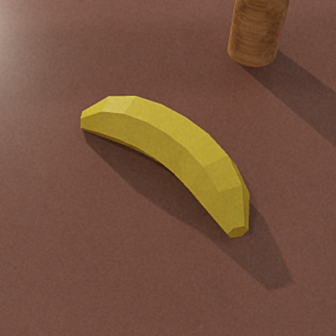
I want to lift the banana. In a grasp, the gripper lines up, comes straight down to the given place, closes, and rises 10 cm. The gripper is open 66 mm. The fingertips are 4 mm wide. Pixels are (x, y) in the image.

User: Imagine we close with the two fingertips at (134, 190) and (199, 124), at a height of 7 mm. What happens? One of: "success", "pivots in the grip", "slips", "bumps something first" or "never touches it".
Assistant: success
